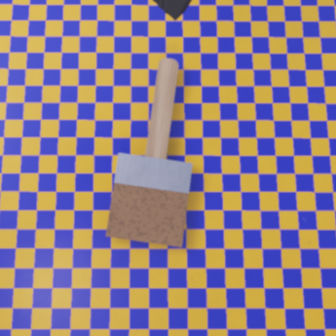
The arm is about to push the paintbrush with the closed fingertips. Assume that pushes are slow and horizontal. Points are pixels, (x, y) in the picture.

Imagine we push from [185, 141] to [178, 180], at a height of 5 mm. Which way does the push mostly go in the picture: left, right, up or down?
down

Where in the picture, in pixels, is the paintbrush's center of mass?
[153, 169]

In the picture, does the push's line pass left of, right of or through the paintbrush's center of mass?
Right of it

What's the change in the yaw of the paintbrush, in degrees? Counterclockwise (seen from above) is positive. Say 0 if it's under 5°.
-14
